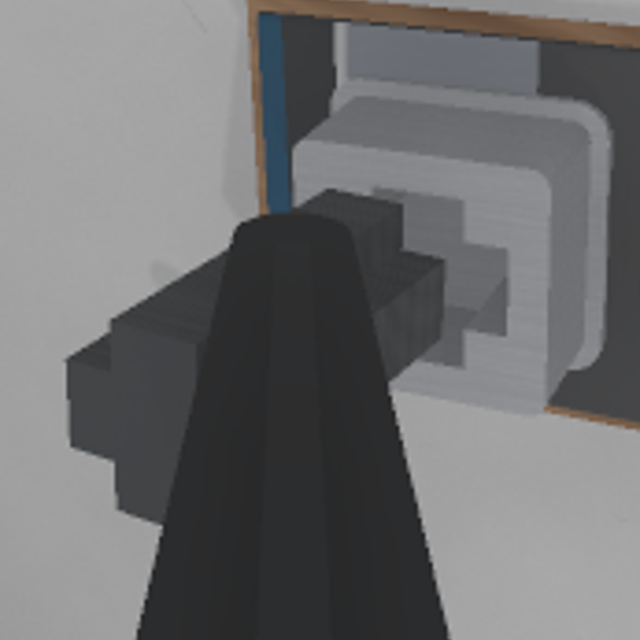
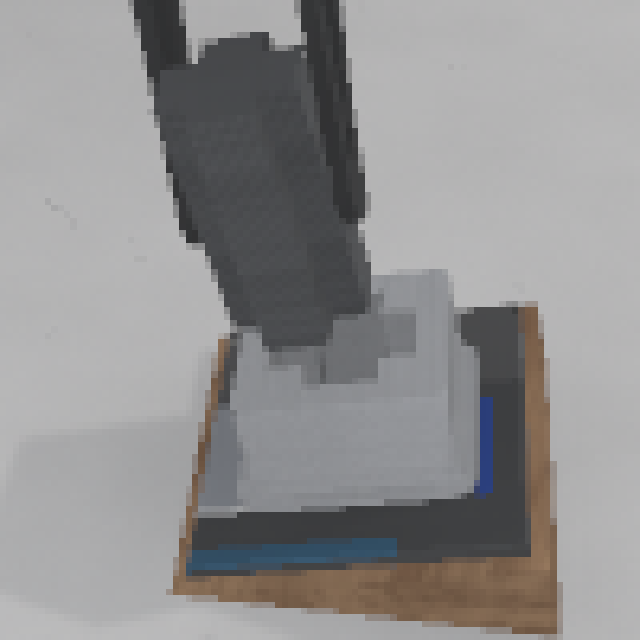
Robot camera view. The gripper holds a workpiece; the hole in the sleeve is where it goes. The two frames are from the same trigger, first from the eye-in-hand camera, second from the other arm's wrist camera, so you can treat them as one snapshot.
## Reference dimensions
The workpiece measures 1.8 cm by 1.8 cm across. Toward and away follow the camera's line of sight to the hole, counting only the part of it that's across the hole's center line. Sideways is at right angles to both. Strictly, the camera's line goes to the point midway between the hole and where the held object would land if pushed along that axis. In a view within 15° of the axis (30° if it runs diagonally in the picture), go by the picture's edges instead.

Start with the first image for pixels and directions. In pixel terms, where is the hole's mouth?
(418, 278)

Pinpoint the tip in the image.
(363, 279)

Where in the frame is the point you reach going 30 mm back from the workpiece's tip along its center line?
(196, 400)

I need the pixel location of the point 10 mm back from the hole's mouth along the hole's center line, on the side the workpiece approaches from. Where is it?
(381, 320)

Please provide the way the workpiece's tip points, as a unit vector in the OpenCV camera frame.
[0.51, -0.32, 0.80]

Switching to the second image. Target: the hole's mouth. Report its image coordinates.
(342, 338)

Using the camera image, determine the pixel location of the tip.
(303, 301)

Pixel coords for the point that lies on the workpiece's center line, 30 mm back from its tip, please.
(241, 118)

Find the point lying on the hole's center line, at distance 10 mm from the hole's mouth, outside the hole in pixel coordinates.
(328, 277)

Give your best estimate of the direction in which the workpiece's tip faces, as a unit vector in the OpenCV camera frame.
[0.30, 0.78, 0.55]

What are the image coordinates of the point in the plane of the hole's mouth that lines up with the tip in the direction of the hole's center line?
(315, 352)

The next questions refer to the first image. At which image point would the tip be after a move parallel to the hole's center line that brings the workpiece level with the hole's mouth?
(394, 245)

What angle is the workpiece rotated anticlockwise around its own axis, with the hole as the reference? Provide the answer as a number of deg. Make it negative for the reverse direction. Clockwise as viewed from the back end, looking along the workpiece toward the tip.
-2

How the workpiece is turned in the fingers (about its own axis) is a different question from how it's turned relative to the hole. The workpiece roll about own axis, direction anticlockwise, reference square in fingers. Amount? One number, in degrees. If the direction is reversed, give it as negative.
0

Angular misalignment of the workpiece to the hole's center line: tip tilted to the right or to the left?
right

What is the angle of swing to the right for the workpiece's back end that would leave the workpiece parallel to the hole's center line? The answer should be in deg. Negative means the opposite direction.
6

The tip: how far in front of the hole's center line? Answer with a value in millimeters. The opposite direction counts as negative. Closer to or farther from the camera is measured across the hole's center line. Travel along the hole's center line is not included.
1.1

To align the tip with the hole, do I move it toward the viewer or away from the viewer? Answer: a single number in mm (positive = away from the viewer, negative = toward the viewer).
1.1

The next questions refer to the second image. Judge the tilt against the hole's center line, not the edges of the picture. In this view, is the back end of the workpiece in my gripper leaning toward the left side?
Yes

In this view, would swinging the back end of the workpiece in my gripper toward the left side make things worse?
Yes
